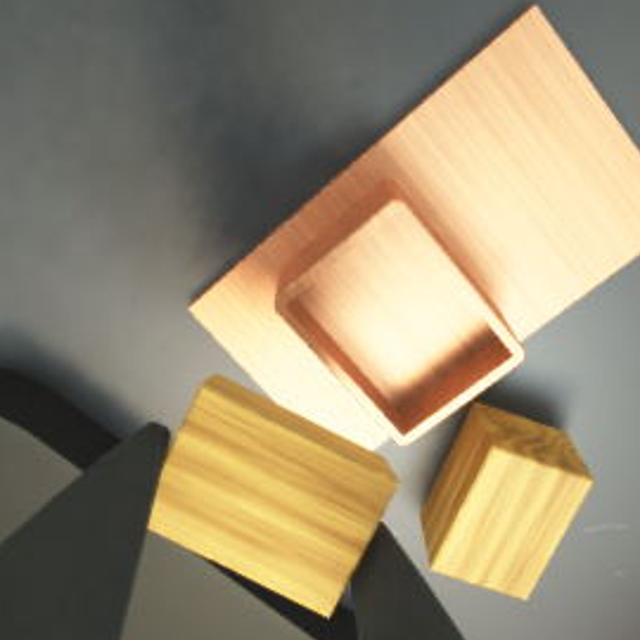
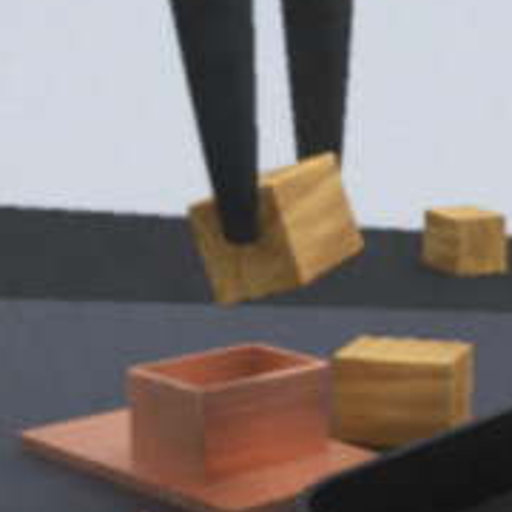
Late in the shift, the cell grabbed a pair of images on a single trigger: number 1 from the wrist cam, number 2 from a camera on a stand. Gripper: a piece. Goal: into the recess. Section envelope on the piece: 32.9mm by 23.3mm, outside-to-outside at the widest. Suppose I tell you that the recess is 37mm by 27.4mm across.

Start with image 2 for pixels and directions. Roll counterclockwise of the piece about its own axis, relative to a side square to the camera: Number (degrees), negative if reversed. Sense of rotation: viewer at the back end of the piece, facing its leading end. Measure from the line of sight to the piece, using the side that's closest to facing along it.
-31

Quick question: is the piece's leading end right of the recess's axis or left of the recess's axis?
Right

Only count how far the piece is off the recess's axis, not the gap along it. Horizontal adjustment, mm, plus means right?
-16 mm

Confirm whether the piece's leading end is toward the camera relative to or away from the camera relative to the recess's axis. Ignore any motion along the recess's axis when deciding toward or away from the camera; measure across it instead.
Toward

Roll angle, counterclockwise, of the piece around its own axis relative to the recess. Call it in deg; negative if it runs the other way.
23

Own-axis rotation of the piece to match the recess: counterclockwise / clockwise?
Clockwise

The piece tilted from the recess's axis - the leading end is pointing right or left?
Right
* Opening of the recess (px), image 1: (400,330)
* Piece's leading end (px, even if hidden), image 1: (270,473)
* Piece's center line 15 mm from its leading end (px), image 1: (267,489)
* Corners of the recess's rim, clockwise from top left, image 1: (284,305), (396,211), (514,355), (403,437)
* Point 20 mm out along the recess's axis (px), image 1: (409,367)
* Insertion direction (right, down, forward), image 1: [0.06, -0.42, 0.91]
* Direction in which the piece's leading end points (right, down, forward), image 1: [0.04, -0.12, 0.99]
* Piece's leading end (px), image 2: (294,276)
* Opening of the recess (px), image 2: (229,365)
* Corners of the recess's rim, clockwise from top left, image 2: (136,368), (253,345), (320,362), (203,388)
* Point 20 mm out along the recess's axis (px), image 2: (227,288)
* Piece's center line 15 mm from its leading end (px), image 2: (274,217)
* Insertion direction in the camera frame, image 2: [-0.02, 0.98, 0.17]
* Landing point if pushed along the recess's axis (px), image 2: (295,388)
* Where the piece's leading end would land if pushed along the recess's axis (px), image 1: (277,410)

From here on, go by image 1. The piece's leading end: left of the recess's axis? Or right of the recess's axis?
Left

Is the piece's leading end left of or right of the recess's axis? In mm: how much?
25 mm left
